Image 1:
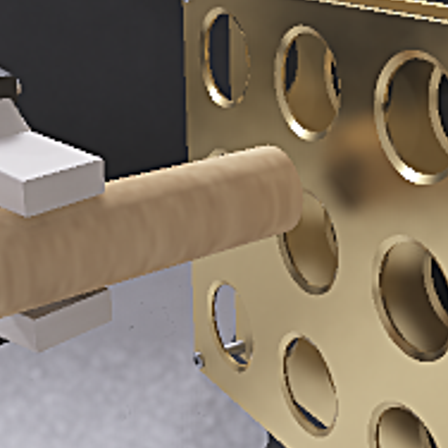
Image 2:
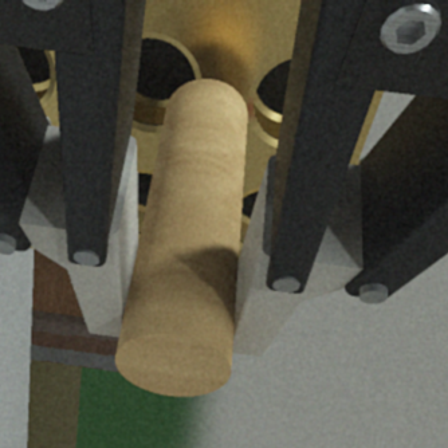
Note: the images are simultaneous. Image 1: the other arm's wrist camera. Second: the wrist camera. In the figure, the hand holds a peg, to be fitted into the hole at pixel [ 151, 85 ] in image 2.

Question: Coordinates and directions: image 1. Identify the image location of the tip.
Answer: [274, 189]
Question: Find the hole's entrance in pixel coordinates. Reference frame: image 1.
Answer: [305, 240]
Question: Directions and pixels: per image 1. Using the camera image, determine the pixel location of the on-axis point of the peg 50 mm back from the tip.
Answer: [120, 230]
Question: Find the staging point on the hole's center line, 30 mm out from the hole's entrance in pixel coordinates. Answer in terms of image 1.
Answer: [217, 262]
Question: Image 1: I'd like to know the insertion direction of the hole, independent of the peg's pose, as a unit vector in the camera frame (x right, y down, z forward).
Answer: [0.86, -0.15, 0.49]
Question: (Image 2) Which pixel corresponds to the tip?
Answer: [206, 117]
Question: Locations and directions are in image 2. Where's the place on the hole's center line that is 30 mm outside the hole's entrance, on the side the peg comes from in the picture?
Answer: [137, 133]
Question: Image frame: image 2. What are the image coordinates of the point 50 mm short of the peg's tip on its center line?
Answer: [190, 233]
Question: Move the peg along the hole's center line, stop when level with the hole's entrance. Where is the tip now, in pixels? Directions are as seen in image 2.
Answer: [208, 98]
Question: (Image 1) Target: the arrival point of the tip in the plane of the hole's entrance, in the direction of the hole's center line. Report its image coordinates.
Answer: [309, 181]
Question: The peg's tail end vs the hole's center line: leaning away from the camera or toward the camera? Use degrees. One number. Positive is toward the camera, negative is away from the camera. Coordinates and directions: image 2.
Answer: -6.5
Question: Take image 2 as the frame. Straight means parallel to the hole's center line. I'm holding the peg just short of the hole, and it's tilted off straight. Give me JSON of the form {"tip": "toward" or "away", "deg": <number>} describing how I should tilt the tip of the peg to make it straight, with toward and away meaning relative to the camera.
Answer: {"tip": "away", "deg": 6.5}
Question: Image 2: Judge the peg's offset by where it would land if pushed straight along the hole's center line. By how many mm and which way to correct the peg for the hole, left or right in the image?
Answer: 19 mm left
